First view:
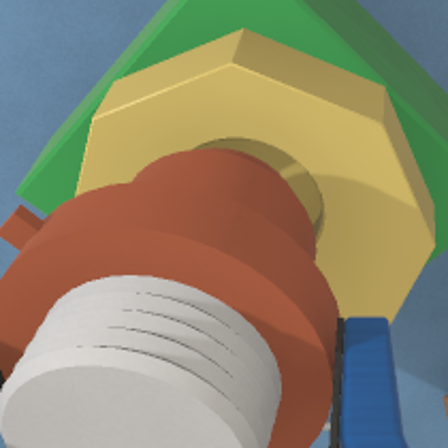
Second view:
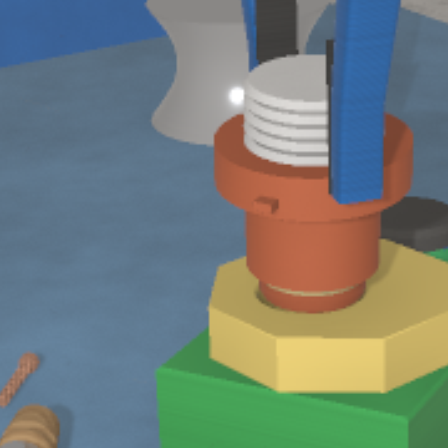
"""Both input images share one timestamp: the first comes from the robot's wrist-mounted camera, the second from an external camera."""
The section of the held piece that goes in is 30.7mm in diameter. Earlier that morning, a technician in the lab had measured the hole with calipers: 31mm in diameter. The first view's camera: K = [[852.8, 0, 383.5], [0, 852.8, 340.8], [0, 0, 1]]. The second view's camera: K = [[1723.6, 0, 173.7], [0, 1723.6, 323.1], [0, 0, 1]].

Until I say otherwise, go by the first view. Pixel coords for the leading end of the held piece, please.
(229, 213)
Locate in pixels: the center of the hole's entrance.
(244, 210)
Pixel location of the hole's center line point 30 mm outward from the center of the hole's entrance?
(220, 303)
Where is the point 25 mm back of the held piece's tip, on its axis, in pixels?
(197, 289)
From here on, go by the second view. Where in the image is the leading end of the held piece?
(312, 288)
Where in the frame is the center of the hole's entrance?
(310, 290)
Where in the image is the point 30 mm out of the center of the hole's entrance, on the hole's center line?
(308, 193)
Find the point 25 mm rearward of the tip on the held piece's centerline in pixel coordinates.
(312, 209)
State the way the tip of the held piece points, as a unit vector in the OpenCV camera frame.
[0.03, 0.87, 0.48]
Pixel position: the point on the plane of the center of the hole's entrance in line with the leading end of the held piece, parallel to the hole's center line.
(312, 294)
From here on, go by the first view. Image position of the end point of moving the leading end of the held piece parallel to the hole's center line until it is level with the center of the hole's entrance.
(230, 209)
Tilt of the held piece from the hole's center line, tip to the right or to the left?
Right
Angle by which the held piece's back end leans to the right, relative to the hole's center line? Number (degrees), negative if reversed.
-4
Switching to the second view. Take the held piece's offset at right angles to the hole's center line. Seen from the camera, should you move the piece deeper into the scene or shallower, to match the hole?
Deeper
